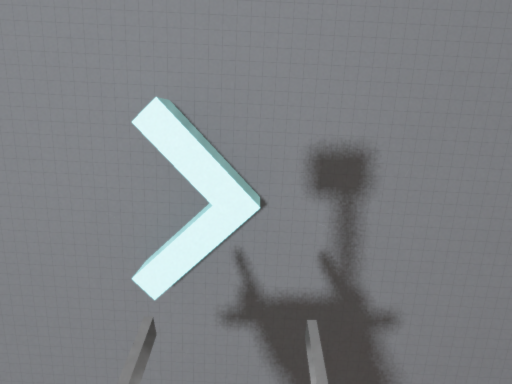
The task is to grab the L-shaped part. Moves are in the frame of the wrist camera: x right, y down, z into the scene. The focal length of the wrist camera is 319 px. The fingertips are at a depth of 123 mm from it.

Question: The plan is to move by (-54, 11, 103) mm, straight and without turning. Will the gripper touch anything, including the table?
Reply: No

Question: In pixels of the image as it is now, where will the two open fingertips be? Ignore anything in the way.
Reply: (126, 278) and (207, 280)
